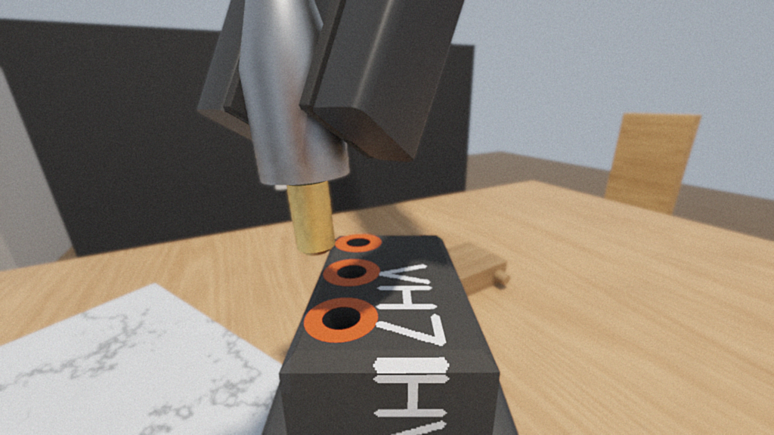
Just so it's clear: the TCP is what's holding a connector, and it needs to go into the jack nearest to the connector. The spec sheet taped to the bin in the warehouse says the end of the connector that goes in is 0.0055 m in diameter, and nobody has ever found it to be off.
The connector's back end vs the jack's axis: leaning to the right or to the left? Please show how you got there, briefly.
Tip at (317, 250)
30 mm back along its center line: (282, 13)
If it were straight, that would be at (297, 13)
The difference has a component of 15.5 px to the left
At about 8.94 px/mm, that's 15.5 / 8.94 = 1.7 mm
Its back end leans asin(1.7 / 30) = 3° that way, so its tip points to the right
So: Left

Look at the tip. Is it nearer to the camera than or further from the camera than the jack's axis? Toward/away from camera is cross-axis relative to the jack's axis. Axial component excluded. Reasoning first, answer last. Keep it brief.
Tip at (317, 250), jack at (341, 317)
Gap along the axis ≈ 11.0 mm
Pushed straight in, it lands at (322, 314)
Its miss has a component of 5.4 px further from the camera
Scale that way ≈ 3.82 px/mm
Offset = 5.4 / 3.82 = 1.4 mm
So: Further
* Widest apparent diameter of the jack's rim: 39 px
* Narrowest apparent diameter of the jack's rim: 23 px
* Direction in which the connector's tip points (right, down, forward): [0.07, 0.95, 0.31]
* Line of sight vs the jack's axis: 55 deg
